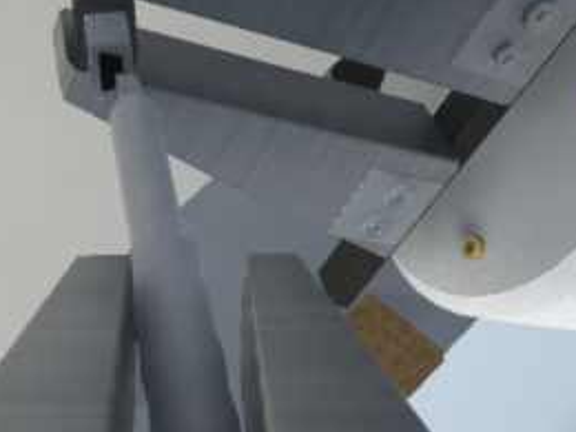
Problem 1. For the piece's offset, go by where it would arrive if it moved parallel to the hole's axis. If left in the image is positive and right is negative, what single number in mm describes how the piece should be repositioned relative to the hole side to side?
+1.8 mm

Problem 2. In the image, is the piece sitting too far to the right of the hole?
Yes

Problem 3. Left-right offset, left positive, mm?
-1.8 mm

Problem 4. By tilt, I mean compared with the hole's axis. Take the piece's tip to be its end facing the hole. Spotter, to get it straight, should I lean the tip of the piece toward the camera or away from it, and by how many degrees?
Away from the camera, 10.4°

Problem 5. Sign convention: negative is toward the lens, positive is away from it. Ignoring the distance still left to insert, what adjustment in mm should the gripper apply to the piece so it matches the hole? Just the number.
-2.6
